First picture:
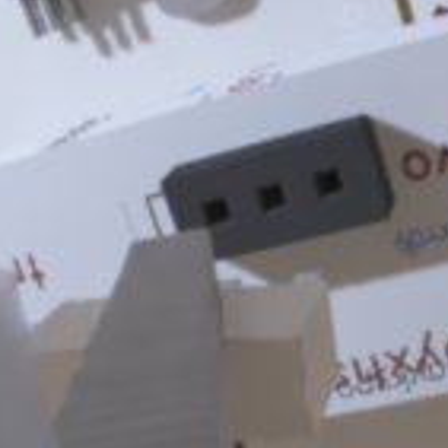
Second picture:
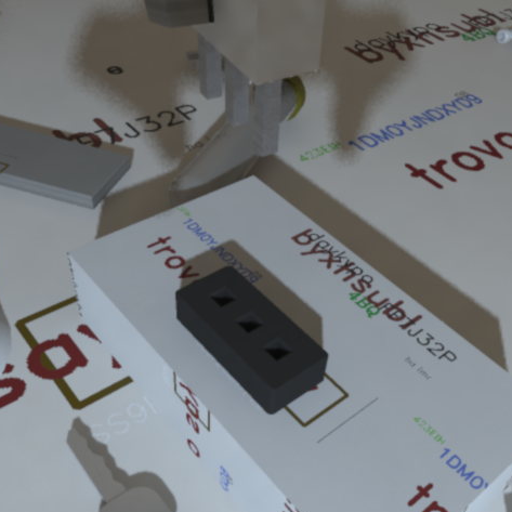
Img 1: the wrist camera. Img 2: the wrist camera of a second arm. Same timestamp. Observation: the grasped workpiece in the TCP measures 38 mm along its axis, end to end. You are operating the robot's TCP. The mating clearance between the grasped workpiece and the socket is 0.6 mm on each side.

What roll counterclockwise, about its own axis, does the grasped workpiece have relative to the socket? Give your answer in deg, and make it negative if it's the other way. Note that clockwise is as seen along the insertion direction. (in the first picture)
-9.0
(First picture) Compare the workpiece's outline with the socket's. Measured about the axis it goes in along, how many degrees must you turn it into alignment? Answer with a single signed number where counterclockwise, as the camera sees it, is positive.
+9.0 degrees
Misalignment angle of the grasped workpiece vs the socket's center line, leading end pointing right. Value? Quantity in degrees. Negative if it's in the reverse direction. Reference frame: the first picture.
+0.9
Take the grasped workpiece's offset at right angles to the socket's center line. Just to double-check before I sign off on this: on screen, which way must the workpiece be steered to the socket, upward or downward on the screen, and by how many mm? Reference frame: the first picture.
Downward, 3.8 mm
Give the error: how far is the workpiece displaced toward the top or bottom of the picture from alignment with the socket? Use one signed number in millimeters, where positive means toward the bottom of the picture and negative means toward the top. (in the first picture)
-3.8 mm
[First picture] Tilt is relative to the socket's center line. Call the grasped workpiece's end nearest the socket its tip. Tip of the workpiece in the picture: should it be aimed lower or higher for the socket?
higher
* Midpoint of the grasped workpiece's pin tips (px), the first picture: (231, 290)
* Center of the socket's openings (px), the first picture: (272, 198)
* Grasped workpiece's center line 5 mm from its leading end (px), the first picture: (223, 301)
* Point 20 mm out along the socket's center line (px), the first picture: (252, 229)
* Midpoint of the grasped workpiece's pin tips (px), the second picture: (236, 120)
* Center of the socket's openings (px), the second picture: (249, 321)
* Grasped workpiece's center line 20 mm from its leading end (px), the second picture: (237, 27)
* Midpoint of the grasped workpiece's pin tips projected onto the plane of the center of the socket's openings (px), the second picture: (230, 312)
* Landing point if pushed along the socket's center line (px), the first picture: (298, 182)
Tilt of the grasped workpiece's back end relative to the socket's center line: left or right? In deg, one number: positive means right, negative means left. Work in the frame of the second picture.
-1.5
